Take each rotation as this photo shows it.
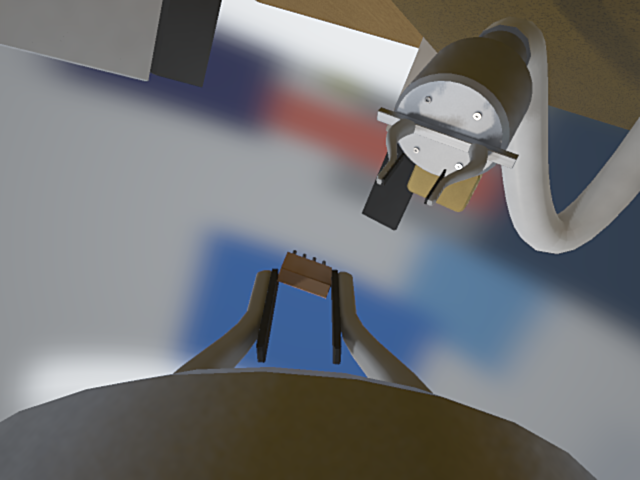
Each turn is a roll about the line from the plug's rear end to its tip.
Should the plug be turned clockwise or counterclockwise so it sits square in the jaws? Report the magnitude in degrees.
counterclockwise, 19°

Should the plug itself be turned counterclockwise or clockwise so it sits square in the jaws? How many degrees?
counterclockwise, 19°
